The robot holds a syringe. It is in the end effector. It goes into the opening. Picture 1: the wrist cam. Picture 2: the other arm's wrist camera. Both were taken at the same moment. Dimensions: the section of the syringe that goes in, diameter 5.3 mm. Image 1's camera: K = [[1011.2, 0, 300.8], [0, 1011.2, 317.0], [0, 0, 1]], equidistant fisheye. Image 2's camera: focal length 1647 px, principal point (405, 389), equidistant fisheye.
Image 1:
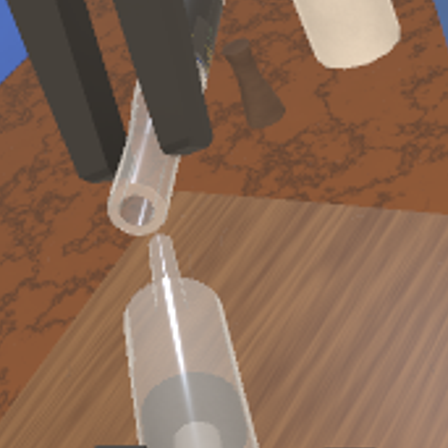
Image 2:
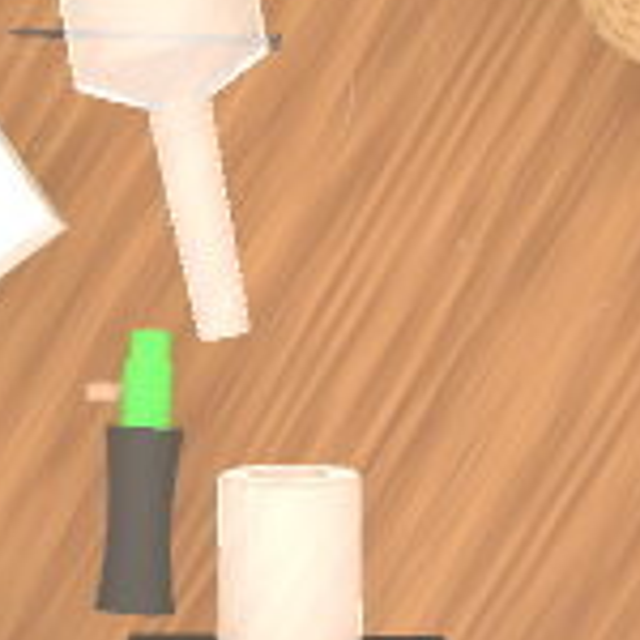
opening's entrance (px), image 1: (136, 210)
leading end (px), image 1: (160, 243)
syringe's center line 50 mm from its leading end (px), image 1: (194, 429)
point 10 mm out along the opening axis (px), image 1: (129, 239)
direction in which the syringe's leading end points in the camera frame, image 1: [-0.21, -0.59, 0.78]
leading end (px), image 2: (225, 335)
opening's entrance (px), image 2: (289, 473)
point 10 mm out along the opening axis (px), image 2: (288, 351)
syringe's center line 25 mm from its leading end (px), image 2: (167, 47)
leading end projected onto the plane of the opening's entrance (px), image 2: (226, 468)
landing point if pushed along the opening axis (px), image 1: (167, 211)
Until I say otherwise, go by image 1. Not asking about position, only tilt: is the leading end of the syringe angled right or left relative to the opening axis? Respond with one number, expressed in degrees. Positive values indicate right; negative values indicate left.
-12
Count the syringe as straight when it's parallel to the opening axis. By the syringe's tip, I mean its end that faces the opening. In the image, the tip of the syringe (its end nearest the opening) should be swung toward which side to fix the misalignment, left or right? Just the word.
right
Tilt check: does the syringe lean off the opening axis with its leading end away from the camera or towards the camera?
away
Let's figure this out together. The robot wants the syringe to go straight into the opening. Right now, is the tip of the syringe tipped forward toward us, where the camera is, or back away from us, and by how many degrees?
Back away from us, 4 degrees.
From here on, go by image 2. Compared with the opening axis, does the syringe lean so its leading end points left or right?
right
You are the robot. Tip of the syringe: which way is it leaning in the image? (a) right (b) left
a
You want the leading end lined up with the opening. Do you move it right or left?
right
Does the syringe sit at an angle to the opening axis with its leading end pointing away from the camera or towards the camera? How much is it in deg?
towards, 5°
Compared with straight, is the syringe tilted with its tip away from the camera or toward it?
It's tilted with its tip toward the camera.
